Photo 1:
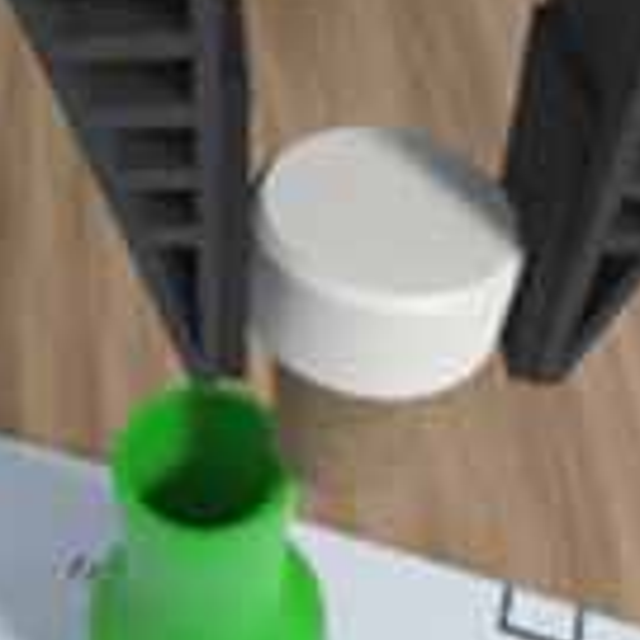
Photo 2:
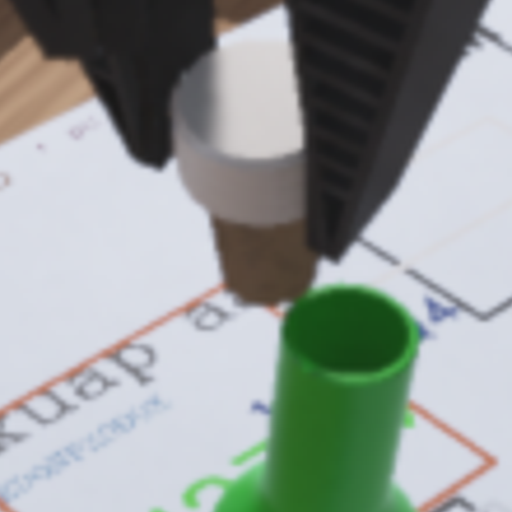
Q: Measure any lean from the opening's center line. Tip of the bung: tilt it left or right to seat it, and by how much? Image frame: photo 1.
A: Right by 2°
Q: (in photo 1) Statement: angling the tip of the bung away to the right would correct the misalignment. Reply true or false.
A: true
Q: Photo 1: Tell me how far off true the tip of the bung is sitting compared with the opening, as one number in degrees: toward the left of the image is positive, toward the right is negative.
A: 2°
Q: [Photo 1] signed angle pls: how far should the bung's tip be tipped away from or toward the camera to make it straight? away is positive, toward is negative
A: +8°
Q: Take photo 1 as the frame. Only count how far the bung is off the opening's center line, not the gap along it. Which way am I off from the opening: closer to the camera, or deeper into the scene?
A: Deeper into the scene.
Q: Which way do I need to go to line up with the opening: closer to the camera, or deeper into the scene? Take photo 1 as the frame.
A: Closer to the camera.
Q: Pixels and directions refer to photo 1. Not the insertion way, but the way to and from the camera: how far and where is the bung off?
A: 1.6 mm too far from the camera
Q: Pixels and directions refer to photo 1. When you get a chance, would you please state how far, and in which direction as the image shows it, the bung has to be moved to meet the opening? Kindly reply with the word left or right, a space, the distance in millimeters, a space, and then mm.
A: left 13.2 mm
